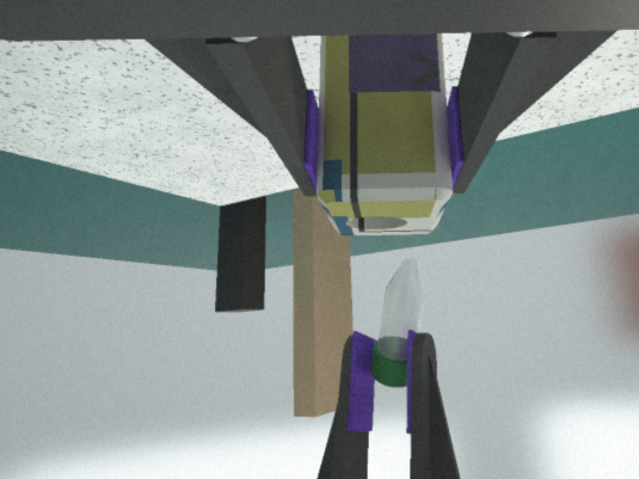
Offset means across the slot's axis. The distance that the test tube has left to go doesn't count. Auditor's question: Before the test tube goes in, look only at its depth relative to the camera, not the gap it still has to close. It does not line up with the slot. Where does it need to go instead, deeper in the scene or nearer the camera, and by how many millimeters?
Nearer the camera, 38 mm
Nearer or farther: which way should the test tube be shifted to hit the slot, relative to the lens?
Nearer
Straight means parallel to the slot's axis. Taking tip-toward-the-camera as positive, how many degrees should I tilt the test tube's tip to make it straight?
-31 degrees
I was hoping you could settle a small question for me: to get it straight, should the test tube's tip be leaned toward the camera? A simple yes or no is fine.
No
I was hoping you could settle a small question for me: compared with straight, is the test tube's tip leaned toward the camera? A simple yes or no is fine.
Yes
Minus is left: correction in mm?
-11 mm
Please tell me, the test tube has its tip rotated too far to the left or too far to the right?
Too far to the right.
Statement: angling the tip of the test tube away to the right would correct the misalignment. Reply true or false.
false
